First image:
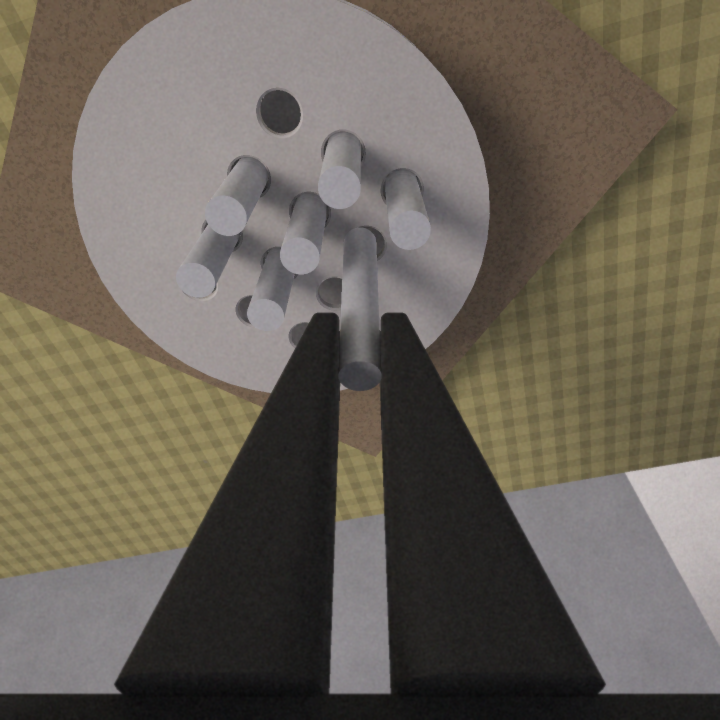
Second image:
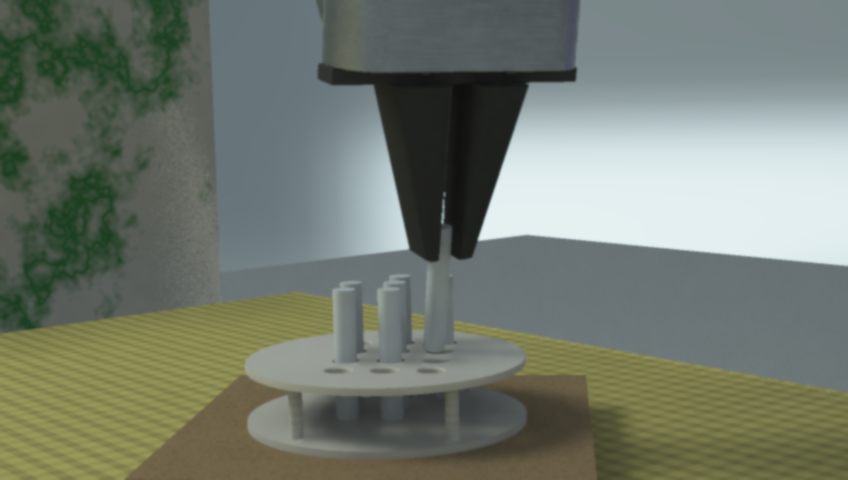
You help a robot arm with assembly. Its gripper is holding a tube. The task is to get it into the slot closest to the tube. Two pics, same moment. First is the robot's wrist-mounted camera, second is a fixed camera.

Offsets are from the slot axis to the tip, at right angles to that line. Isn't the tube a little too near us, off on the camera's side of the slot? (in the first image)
Yes
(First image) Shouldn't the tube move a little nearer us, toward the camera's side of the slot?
No
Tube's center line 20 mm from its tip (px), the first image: [360, 285]
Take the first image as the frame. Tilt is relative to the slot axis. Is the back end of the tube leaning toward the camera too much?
No
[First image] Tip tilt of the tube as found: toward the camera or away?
As found, the tip is tilted 10° toward the camera.
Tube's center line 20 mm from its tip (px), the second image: [436, 300]
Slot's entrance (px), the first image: [366, 245]
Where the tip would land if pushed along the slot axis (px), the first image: [360, 239]
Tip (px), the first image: [360, 240]
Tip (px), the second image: [433, 348]
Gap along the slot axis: 1 mm
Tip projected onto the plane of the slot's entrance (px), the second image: [433, 350]
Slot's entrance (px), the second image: [439, 351]
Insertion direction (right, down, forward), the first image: [0.00, -0.57, 0.82]
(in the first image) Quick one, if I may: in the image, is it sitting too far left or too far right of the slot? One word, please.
left
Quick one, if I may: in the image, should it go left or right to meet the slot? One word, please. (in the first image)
right
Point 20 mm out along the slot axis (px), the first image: [367, 278]
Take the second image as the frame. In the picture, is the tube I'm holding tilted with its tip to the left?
Yes
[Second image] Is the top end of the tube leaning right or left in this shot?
Right.
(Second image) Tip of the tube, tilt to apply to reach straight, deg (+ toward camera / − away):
9°
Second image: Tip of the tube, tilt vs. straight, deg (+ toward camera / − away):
-9°
